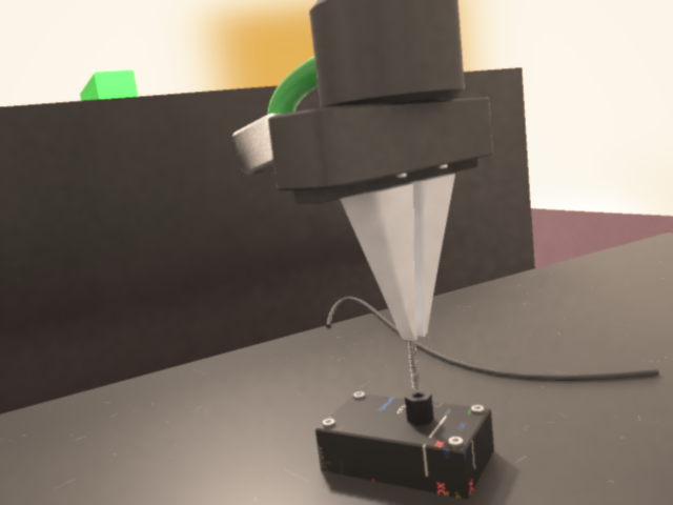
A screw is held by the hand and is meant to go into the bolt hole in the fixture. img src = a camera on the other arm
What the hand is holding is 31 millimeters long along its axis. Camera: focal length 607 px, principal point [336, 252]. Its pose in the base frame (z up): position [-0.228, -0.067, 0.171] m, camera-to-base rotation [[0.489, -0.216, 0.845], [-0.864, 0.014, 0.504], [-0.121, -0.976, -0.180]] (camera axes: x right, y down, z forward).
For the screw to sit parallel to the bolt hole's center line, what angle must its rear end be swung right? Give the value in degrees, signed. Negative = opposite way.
0
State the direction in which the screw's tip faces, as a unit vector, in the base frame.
[0.00, 0.00, -1.00]
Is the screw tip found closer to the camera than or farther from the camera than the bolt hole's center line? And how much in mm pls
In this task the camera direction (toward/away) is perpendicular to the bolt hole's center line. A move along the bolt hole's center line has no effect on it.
0.3 mm farther
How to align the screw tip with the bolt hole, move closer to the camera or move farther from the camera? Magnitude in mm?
0.3 mm closer
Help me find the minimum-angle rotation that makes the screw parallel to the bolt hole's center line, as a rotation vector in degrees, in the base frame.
[0, 0, 0]
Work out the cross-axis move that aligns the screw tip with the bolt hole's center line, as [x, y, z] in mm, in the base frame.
[-0.1, -0.5, 0.0]
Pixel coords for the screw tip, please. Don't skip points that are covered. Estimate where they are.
[416, 388]
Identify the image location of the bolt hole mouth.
[418, 395]
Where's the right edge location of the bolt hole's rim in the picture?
[423, 394]
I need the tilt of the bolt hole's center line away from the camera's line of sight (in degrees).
66
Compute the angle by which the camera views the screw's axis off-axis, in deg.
66
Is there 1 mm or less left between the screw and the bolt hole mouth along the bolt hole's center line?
no
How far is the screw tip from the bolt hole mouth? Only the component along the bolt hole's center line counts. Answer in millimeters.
3.4 mm
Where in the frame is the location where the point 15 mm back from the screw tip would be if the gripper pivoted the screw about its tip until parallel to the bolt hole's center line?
[413, 361]
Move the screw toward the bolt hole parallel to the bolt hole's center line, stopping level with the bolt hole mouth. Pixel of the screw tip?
[417, 394]
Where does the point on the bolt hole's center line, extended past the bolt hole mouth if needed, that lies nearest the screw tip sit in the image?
[417, 389]
